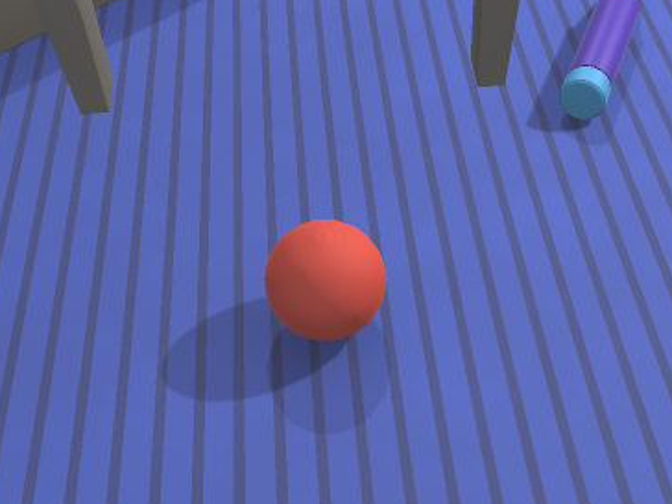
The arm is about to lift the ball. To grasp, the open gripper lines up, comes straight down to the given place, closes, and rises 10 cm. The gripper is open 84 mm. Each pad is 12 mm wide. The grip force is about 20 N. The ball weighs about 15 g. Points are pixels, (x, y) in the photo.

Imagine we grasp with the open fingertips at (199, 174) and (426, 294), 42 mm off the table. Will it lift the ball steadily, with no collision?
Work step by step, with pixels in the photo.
Way in: clear.
Between the pads: nothing. They close 5 mm short of it.
Answer: No.
